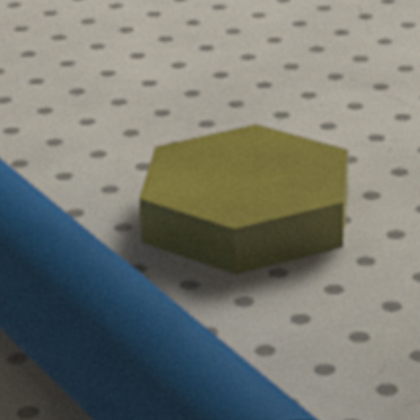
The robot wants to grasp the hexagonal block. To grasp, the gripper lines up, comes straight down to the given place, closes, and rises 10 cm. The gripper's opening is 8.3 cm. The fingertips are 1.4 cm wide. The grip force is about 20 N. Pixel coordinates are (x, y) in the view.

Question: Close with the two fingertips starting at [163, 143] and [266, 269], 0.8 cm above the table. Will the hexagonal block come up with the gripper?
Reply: Yes
